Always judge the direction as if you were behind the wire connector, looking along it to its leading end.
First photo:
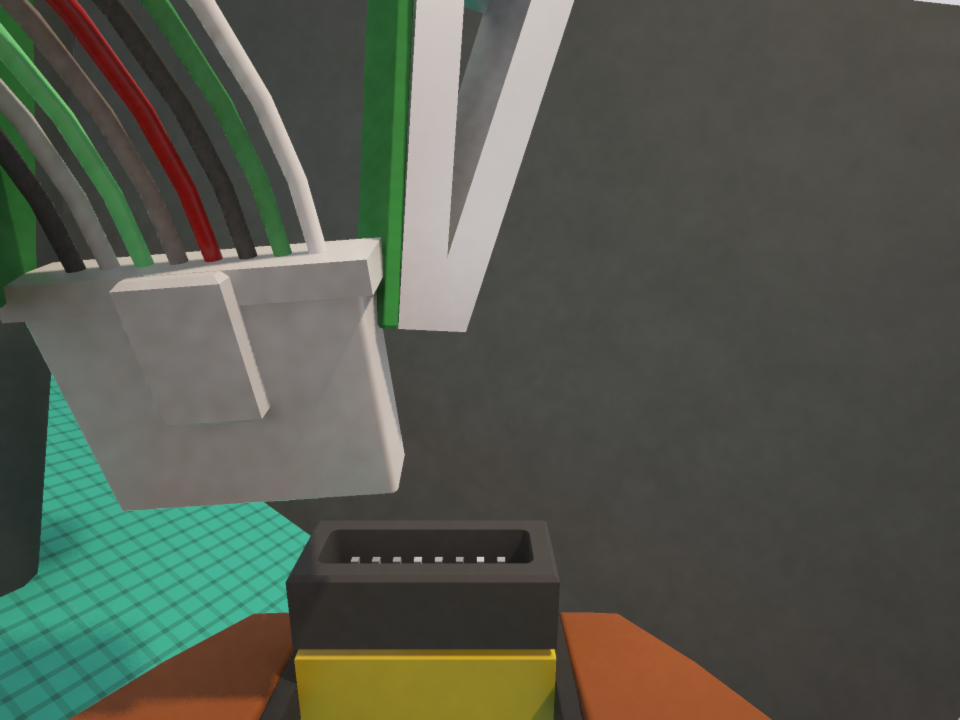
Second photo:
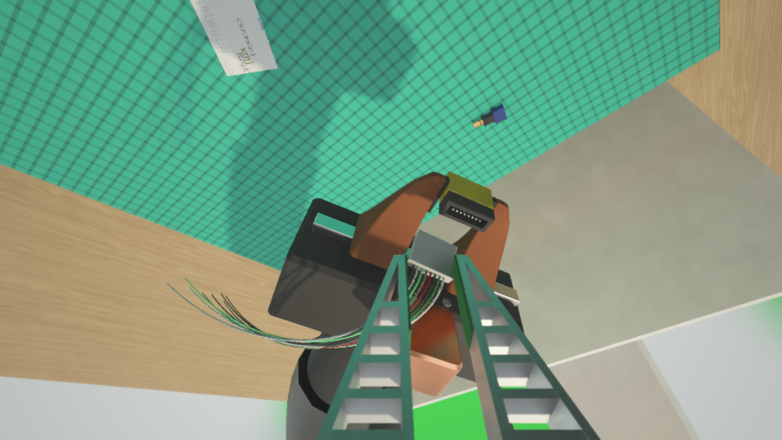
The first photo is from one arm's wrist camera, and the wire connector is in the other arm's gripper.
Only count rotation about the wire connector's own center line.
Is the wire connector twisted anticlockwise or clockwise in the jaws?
Clockwise
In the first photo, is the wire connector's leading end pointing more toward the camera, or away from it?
Away
